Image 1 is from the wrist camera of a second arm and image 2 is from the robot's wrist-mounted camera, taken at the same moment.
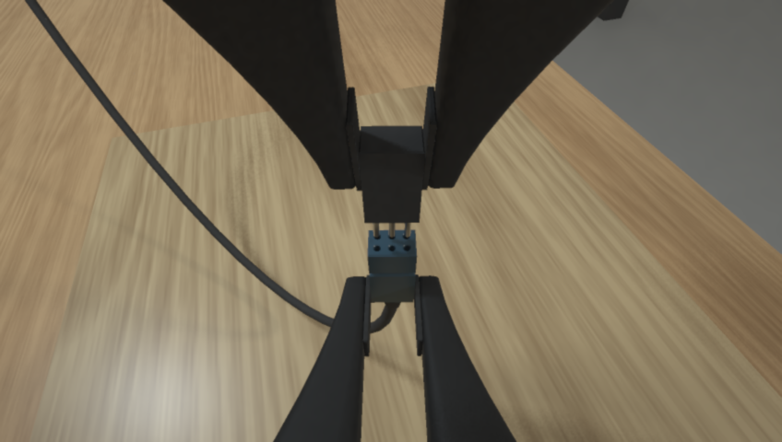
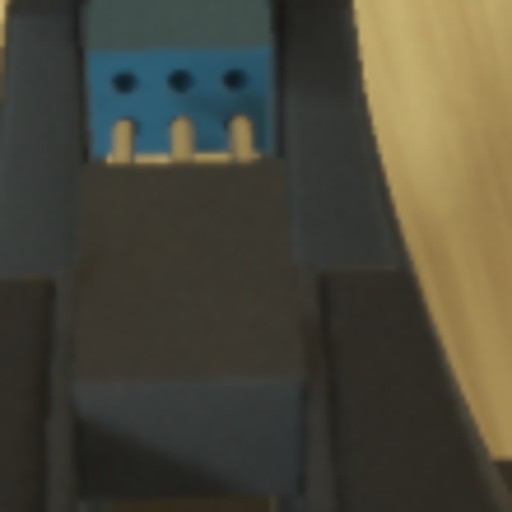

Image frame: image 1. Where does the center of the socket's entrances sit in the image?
(392, 241)

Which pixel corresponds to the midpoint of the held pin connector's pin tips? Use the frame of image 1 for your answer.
(391, 228)

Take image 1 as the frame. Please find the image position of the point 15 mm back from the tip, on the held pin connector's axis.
(391, 180)

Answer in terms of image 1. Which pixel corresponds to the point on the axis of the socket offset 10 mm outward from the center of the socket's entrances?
(391, 214)

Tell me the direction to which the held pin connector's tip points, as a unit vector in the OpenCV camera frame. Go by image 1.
[0.00, 0.65, 0.76]

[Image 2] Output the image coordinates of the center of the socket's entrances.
(181, 106)

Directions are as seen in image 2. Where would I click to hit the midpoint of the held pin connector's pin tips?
(182, 151)

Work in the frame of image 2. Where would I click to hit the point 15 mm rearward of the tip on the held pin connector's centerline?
(187, 309)

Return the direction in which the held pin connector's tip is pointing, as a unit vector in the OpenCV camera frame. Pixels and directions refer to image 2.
[-0.03, -0.50, 0.86]

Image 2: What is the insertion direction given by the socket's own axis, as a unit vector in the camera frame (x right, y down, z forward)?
[-0.03, -0.51, 0.86]

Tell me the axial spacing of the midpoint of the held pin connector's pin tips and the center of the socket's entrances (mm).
5.0

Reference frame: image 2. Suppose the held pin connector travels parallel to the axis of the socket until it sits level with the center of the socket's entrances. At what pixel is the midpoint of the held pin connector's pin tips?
(181, 106)

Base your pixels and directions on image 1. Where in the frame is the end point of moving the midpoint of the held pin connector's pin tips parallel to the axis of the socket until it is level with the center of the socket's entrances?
(392, 241)

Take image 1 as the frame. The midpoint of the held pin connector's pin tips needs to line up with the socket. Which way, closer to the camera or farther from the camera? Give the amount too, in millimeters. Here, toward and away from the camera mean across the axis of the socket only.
0.0 mm

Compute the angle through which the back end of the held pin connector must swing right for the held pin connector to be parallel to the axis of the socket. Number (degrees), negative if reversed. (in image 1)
-0.3
